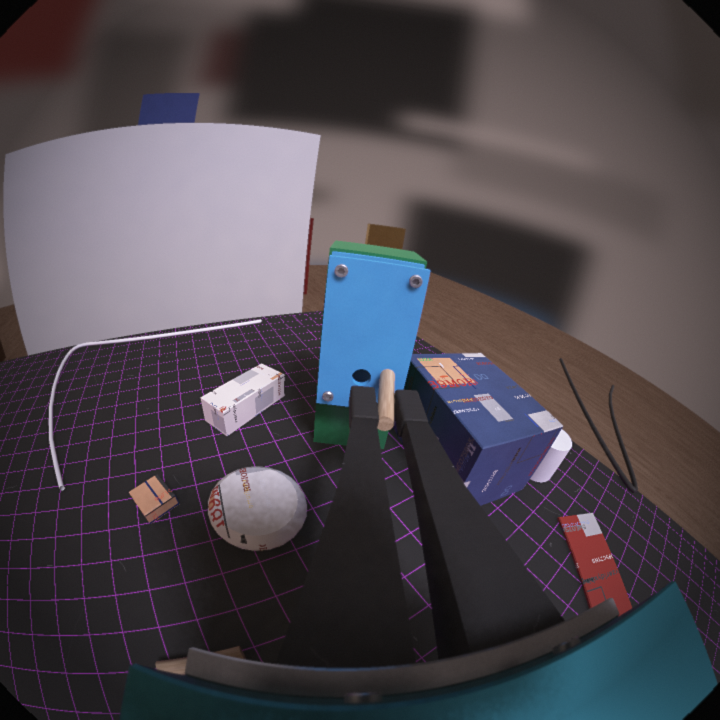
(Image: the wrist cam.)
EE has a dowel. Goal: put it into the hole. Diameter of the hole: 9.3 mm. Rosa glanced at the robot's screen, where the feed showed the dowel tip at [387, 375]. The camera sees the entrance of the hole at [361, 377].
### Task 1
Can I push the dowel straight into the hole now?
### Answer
No. Swing the dowel's rear end 6.3 degrees right, pivoting on its tip. Move the dowel 12 mm left and 1 mm away from the camera. Then push it straight in.
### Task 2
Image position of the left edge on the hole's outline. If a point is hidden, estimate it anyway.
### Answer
[351, 378]
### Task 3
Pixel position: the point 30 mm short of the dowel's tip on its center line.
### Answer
[384, 415]
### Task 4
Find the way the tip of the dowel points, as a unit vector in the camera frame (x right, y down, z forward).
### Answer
[0.11, -0.46, 0.88]
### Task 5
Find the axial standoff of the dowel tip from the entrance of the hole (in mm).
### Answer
2 mm
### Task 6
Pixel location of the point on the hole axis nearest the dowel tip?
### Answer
[361, 379]
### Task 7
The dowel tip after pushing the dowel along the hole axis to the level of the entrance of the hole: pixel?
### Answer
[387, 373]
